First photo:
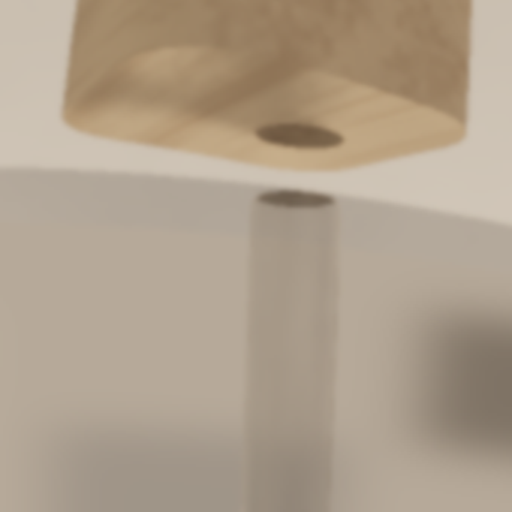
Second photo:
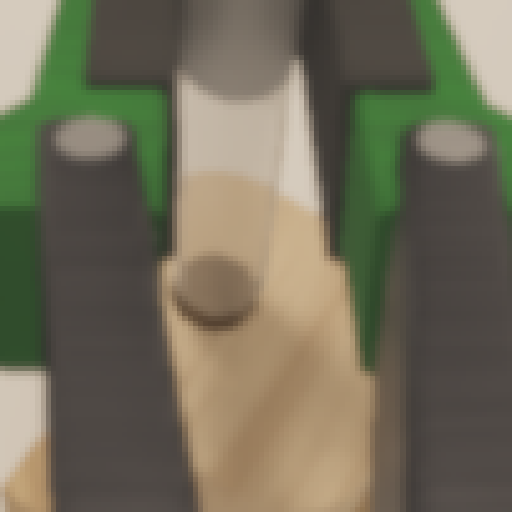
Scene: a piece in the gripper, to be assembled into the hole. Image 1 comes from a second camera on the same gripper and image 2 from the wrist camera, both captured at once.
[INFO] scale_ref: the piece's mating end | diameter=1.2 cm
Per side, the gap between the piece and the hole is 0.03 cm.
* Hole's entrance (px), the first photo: (299, 137)
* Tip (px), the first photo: (296, 199)
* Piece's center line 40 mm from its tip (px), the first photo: (286, 491)
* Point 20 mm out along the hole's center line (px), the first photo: (288, 274)
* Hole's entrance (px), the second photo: (215, 292)
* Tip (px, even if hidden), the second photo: (219, 278)
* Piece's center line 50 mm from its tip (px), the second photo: (237, 50)
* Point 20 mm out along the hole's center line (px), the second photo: (227, 219)
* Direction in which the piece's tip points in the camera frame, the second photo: [-0.01, 0.55, 0.84]
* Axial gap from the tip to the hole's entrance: 10 mm
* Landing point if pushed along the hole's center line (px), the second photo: (213, 312)
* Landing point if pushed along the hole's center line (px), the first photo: (301, 130)
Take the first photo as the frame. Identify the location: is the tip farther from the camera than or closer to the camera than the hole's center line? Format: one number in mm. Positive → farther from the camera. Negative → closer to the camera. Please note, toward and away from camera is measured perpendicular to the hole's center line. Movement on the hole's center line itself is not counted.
-3
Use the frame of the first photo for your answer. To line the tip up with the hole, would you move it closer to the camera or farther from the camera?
Farther
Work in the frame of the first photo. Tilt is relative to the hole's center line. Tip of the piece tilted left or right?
Left
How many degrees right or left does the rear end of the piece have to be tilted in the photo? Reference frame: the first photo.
2.6° left.
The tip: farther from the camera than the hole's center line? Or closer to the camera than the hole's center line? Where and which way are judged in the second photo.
Closer
